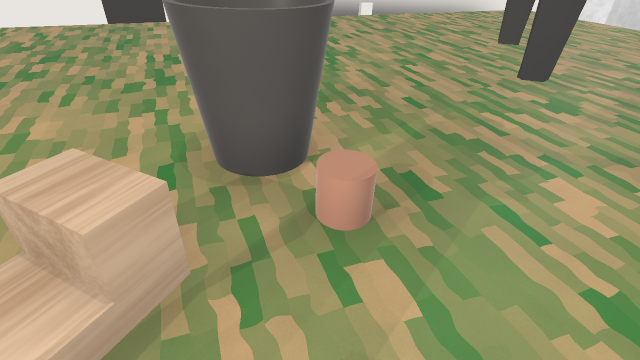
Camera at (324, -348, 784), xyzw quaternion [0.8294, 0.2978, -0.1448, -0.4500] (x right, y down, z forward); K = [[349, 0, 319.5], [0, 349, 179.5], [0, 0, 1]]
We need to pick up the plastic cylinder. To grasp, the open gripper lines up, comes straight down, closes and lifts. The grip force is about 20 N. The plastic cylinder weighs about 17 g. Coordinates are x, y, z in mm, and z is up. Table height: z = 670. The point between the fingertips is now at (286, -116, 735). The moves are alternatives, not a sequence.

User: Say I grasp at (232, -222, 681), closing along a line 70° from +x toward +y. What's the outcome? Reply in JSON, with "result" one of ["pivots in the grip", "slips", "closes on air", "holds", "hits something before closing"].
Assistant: {"result": "slips"}

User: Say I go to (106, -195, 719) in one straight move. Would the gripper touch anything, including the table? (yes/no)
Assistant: yes

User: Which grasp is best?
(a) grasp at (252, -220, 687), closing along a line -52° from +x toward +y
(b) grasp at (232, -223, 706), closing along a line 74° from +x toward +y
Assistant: (a)

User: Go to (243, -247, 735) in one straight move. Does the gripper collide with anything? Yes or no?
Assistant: No

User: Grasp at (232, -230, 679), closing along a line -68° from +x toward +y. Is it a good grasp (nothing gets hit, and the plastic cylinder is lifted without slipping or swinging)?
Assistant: No

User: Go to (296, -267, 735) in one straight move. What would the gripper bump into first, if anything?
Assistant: Nothing

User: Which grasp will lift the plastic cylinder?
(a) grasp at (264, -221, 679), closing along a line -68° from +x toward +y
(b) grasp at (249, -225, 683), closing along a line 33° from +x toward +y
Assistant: (b)

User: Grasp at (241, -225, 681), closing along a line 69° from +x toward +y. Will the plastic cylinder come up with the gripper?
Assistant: Yes.

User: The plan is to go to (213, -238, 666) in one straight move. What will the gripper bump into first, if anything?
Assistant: The plastic cylinder
